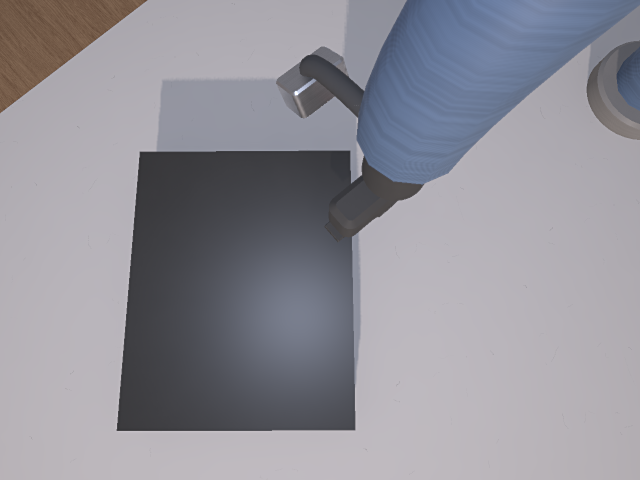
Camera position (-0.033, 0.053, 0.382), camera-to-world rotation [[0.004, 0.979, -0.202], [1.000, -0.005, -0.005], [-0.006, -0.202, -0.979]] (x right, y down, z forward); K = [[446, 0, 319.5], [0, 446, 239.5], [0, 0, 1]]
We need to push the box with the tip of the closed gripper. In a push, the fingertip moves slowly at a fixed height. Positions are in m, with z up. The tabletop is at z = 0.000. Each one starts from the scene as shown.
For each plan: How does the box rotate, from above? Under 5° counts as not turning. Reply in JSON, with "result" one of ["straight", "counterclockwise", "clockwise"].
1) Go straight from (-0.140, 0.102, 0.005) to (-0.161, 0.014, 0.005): {"result": "counterclockwise"}
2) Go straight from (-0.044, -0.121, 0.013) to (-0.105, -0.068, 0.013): {"result": "clockwise"}
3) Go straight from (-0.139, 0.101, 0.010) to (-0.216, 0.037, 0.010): {"result": "counterclockwise"}
